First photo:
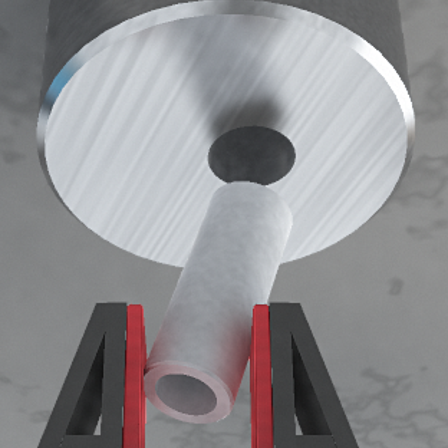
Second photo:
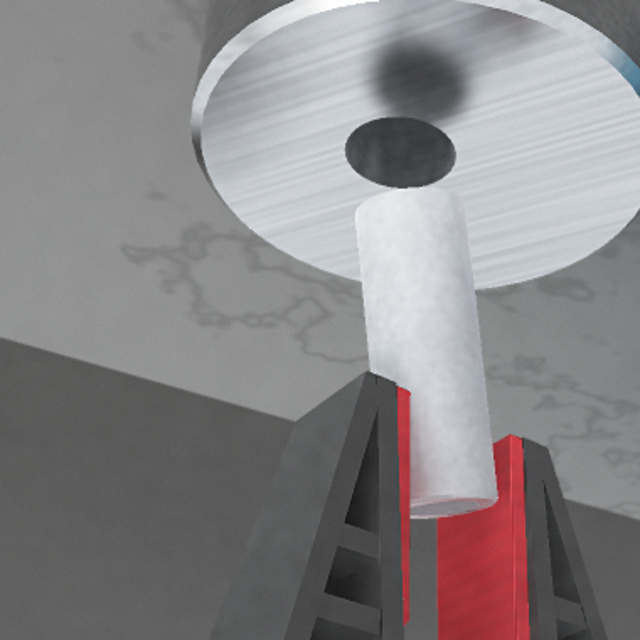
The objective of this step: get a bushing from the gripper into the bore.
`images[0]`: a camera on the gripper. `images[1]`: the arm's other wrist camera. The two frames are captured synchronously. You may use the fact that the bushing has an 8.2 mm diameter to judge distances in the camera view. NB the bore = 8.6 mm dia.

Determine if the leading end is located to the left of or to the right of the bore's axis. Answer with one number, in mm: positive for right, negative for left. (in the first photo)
-0.3
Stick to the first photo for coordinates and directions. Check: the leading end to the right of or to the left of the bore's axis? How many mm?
left, 0.3 mm
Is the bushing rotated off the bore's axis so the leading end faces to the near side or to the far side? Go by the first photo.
far side
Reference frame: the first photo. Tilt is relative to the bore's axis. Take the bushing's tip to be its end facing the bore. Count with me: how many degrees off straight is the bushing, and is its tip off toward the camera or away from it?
7 degrees, away from the camera.
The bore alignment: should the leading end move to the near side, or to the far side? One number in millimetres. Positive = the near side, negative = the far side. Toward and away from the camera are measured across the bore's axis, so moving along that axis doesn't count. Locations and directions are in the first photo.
1.5
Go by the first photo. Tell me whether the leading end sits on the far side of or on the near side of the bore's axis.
far side
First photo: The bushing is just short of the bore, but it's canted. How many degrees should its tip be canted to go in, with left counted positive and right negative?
+15°
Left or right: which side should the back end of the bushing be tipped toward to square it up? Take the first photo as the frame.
Right
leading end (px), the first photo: [250, 214]
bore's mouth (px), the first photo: [251, 157]
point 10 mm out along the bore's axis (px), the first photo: [254, 237]
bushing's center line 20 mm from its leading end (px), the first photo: [194, 372]
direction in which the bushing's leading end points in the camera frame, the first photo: [0.27, -0.76, 0.59]
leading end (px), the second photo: [410, 210]
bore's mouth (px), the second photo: [400, 153]
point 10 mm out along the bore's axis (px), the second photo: [392, 264]
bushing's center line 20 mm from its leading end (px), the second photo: [437, 473]
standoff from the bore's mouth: 5.9 mm
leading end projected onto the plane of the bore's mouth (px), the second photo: [414, 145]
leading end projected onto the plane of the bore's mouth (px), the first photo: [249, 168]
